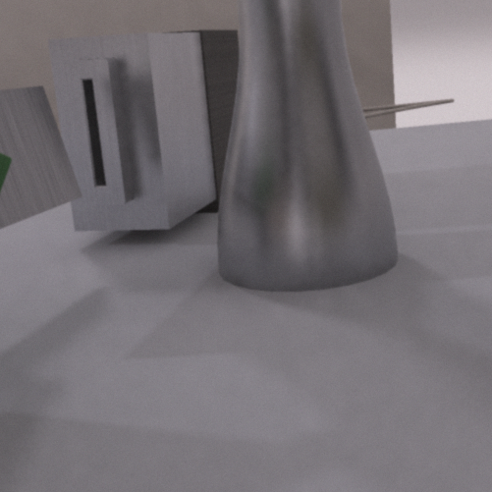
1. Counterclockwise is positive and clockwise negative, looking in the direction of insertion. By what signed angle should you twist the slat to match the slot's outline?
-13°

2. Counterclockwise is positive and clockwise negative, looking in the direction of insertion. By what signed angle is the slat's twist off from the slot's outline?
+13°
